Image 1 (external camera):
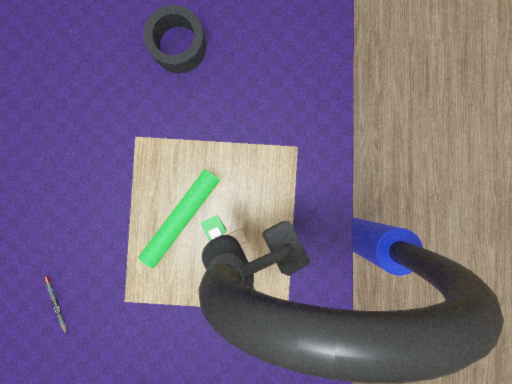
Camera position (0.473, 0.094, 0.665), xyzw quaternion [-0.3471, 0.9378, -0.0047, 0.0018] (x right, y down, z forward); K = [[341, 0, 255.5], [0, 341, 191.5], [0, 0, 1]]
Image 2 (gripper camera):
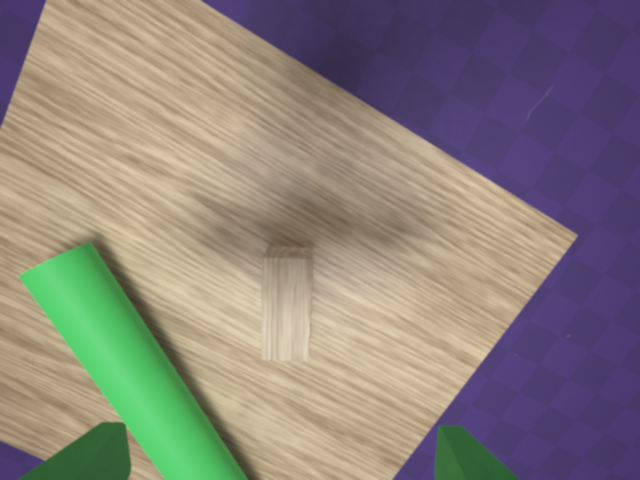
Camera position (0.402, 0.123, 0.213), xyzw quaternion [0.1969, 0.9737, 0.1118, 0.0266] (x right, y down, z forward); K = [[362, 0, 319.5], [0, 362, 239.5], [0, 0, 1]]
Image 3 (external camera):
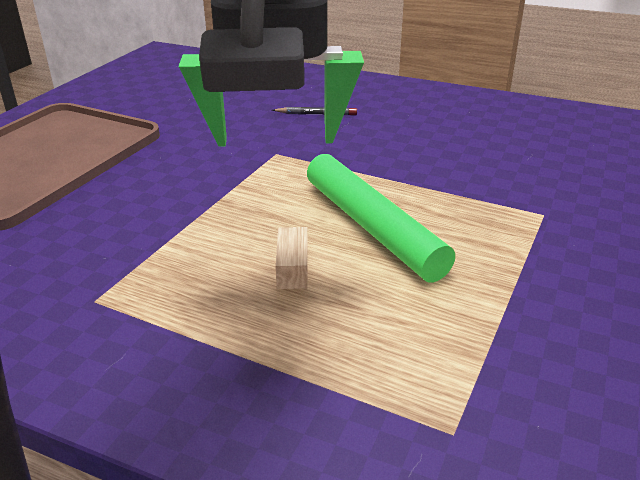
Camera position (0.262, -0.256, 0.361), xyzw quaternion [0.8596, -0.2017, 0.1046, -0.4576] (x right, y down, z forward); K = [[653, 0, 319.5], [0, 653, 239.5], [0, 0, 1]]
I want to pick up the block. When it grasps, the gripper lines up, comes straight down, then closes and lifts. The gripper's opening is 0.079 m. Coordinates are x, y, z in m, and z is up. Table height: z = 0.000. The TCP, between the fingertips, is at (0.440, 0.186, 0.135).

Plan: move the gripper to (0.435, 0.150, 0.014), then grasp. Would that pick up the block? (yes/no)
no

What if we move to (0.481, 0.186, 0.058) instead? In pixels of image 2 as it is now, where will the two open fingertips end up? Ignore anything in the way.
(137, 347) and (303, 349)

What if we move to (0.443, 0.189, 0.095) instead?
(180, 370) and (395, 372)

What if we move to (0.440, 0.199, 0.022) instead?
(243, 308) and (382, 309)

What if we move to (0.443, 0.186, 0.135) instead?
(118, 449) and (424, 452)

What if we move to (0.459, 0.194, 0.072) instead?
(172, 361) and (354, 362)

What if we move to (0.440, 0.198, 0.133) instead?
(154, 474) and (448, 477)
